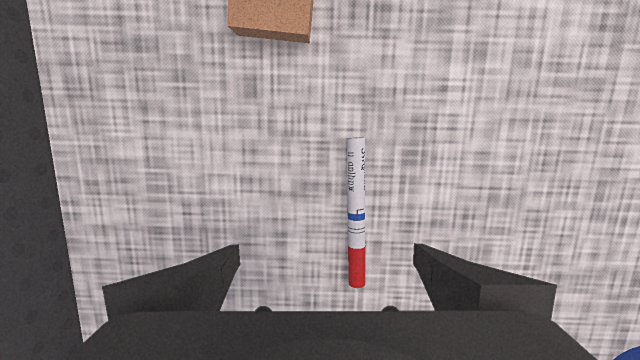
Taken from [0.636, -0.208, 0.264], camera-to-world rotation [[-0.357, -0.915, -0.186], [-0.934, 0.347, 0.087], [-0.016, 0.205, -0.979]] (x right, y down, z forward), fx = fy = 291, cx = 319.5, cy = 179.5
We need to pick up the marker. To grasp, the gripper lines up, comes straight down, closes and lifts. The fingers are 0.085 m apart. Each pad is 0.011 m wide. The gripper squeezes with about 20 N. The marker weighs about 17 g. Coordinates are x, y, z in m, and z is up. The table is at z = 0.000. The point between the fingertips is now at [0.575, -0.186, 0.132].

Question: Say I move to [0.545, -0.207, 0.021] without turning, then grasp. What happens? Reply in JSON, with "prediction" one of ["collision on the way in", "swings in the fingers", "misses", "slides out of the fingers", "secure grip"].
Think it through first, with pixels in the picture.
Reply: Open fingertips: [311, 218] and [408, 217]
Their height above the table: 0.021 m
Way in: clear.
Between the pads: nothing. They close 0.005 m short of it.
Answer: {"prediction": "misses"}
